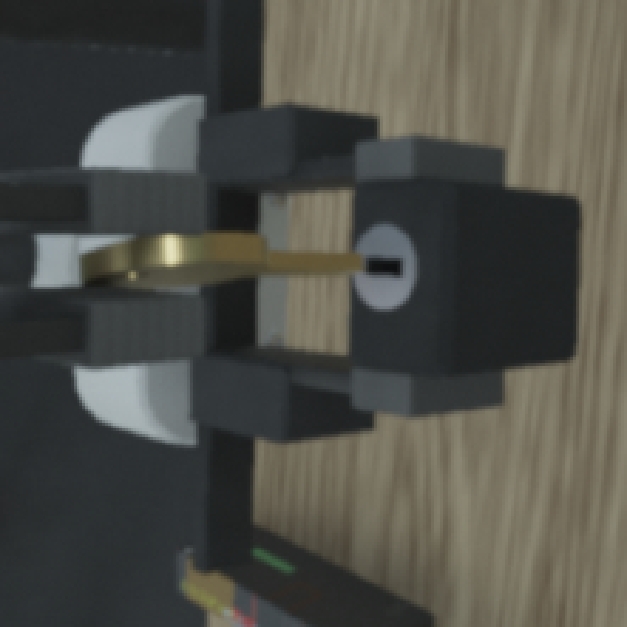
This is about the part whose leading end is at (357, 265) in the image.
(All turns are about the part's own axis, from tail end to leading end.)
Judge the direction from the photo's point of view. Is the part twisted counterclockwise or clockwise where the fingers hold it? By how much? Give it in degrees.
12° counterclockwise

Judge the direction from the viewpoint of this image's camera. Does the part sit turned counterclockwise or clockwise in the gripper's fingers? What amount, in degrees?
12° counterclockwise
